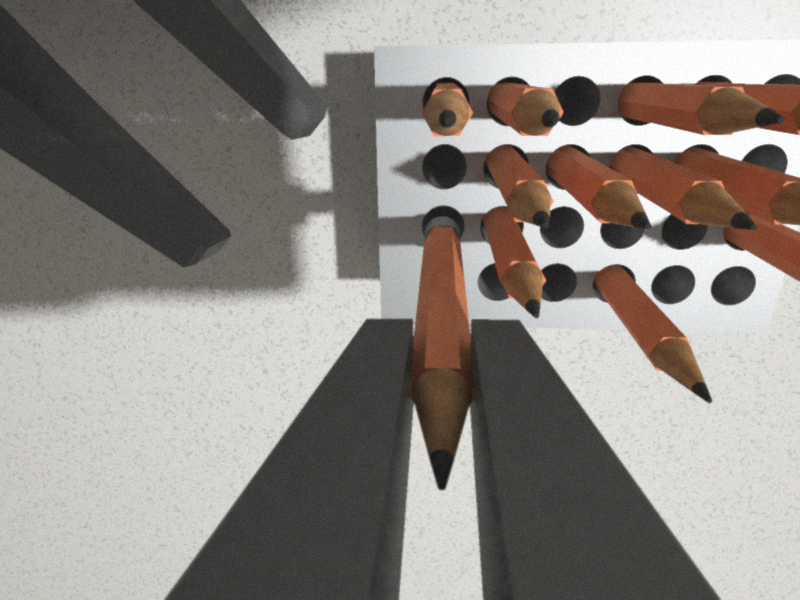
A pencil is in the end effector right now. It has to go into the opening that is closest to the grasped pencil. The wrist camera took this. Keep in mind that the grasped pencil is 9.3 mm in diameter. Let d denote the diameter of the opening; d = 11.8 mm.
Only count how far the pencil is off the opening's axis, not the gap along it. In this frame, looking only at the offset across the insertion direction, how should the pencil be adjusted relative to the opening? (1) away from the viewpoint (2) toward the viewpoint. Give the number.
2

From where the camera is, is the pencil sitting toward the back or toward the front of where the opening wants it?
back

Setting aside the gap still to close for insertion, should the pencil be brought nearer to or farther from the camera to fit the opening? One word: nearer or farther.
nearer
